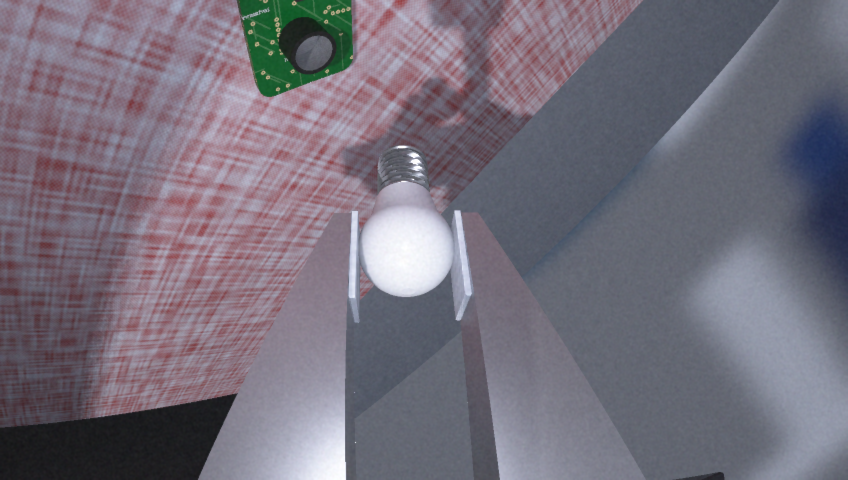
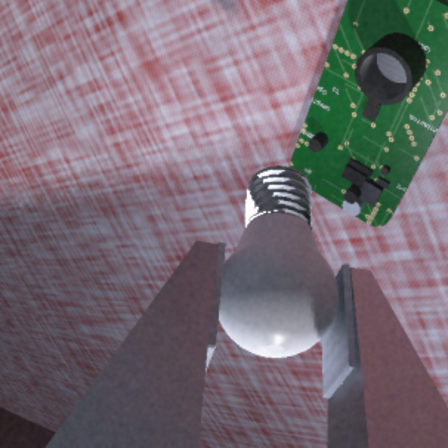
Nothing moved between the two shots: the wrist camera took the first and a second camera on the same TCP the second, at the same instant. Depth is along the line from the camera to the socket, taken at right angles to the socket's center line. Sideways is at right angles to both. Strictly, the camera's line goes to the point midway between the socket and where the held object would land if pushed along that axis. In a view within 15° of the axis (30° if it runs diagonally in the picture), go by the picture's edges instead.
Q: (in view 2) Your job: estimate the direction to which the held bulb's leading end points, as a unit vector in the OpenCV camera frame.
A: [0.03, -0.60, 0.80]
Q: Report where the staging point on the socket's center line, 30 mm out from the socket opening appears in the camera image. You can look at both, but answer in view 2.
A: (342,117)
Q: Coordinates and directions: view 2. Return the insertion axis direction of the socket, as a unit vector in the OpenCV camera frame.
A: [0.51, -0.38, 0.77]
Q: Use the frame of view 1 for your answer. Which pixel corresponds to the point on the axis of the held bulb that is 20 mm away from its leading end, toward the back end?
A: (404,218)
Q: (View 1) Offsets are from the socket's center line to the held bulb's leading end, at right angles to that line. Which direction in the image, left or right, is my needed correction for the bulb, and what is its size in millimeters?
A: Right, 1 mm
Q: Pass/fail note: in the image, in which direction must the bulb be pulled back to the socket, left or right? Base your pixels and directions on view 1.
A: Right
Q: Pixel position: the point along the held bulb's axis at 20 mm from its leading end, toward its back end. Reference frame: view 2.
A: (277,259)
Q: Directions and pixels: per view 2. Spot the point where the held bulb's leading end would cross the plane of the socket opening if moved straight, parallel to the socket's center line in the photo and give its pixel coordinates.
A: (386,78)
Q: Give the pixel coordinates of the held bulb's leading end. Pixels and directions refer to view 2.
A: (279,186)
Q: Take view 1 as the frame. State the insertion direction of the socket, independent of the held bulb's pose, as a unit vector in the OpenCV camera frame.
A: [-0.56, -0.73, 0.40]
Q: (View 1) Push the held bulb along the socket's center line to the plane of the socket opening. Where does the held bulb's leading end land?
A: (311,54)
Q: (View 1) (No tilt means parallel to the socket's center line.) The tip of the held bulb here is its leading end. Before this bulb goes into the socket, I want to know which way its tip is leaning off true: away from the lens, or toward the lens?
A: Away from the lens
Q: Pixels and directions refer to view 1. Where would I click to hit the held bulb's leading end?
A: (402,161)
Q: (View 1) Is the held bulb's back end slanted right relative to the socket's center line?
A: no
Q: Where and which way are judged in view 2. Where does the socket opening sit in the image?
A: (383,76)
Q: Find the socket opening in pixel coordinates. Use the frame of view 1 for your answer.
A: (314,53)
